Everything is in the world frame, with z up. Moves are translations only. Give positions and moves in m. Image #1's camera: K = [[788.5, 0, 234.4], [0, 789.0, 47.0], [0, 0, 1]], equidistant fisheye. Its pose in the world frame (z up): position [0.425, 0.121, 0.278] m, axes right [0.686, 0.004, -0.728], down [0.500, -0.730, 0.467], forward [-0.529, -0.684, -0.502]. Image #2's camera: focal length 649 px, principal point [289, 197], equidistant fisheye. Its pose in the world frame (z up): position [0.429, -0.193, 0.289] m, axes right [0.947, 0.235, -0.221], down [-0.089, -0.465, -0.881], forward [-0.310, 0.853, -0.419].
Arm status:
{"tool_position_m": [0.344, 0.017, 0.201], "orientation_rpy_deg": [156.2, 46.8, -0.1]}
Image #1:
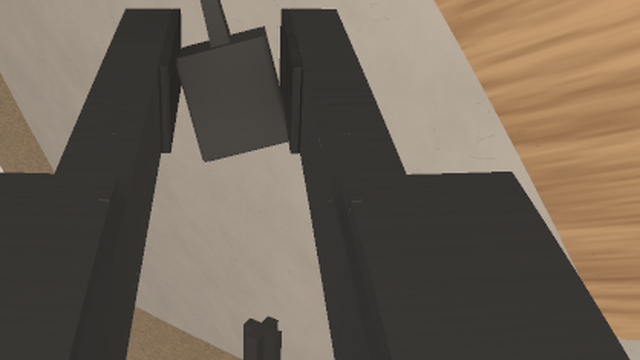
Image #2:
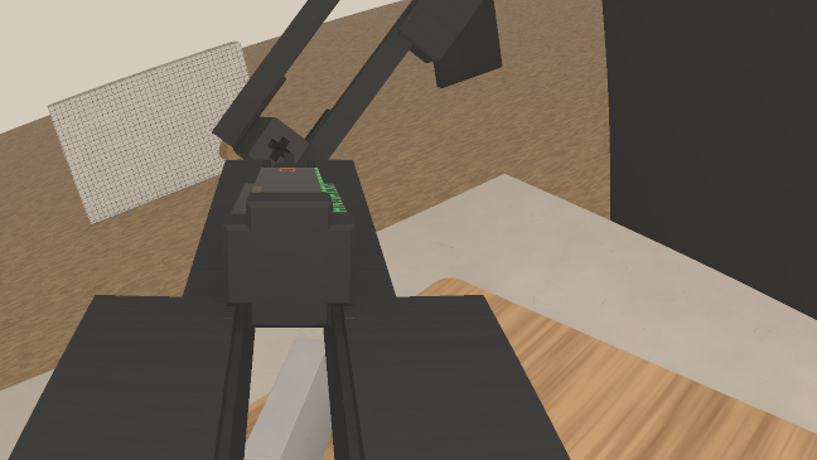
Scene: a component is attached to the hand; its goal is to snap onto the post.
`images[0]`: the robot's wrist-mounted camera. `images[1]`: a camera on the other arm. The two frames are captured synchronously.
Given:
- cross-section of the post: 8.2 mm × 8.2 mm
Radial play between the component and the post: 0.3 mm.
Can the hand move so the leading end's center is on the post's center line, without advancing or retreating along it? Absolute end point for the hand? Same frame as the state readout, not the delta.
[0.347, 0.017, 0.199]
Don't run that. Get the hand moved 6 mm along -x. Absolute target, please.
[0.338, 0.017, 0.201]
